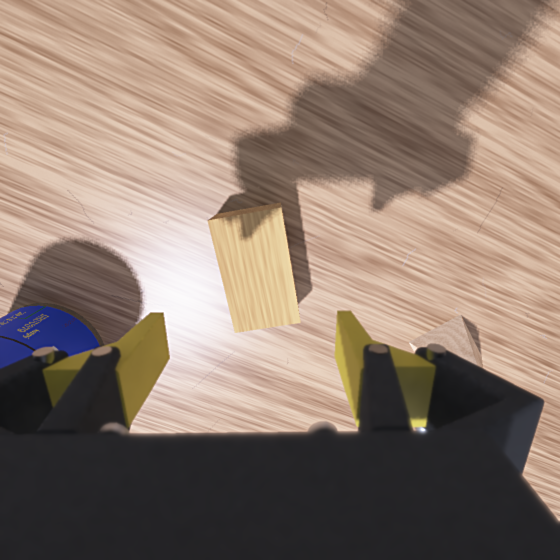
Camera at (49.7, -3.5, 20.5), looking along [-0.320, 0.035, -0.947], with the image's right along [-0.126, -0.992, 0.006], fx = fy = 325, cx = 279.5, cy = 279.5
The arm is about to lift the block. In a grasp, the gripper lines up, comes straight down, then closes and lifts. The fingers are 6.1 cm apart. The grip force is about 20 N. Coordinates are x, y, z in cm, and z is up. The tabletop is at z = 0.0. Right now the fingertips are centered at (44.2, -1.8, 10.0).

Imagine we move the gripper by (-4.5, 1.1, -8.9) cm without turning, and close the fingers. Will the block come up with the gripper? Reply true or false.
false

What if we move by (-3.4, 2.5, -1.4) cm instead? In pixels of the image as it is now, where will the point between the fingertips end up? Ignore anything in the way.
(209, 394)

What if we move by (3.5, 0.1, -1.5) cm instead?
(237, 232)

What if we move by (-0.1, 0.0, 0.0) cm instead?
(251, 337)
